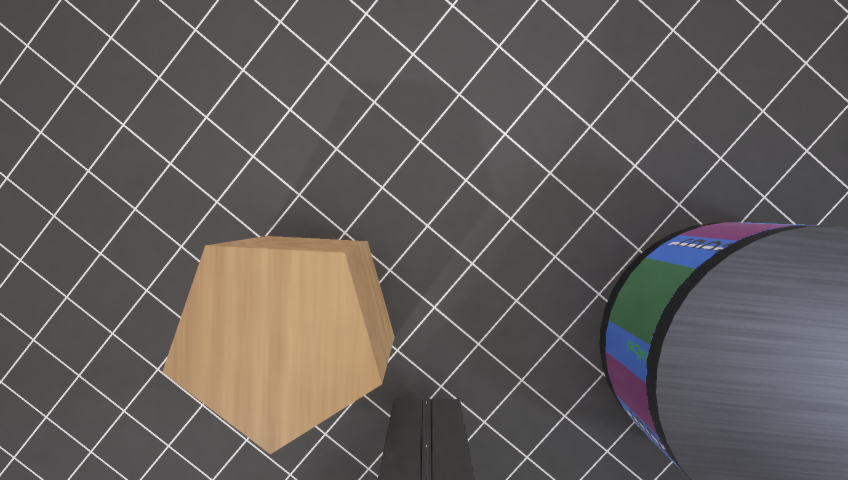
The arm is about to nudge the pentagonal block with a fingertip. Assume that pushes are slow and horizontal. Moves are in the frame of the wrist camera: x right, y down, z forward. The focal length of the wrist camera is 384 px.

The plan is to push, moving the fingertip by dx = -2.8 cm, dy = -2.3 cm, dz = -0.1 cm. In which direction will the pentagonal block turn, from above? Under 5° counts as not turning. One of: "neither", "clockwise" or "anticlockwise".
neither

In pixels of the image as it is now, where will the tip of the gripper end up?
(345, 350)

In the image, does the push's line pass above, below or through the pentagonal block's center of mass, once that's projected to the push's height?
Through it

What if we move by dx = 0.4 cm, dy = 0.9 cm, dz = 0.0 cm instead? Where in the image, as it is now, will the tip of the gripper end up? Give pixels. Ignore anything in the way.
(439, 441)
